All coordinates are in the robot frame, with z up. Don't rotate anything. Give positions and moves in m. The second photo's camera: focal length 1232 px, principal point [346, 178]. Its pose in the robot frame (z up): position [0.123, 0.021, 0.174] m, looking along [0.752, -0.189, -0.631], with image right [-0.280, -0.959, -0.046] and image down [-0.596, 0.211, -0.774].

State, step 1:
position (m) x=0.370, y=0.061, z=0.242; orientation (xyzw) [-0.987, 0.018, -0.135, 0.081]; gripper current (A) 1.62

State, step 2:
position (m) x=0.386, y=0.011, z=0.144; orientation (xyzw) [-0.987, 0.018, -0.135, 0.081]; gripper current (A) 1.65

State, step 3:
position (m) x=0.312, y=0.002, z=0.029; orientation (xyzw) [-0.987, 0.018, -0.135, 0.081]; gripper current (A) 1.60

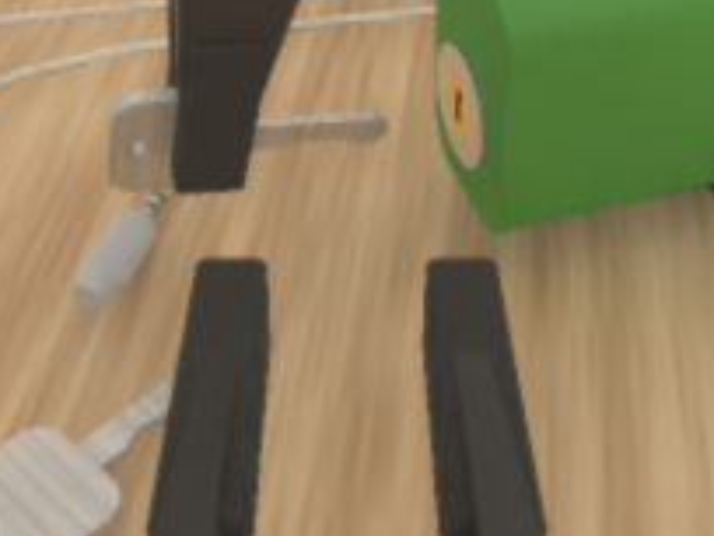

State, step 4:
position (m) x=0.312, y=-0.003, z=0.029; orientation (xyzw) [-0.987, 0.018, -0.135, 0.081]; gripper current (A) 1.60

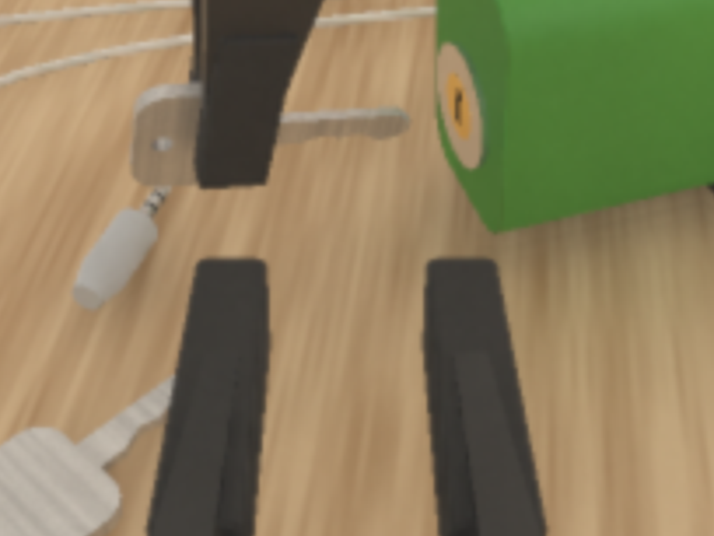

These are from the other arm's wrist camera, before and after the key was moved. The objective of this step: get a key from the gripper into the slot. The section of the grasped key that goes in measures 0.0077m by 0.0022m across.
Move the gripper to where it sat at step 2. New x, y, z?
x=0.386, y=0.011, z=0.144
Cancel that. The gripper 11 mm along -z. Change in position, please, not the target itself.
x=0.000, y=0.000, z=-0.011
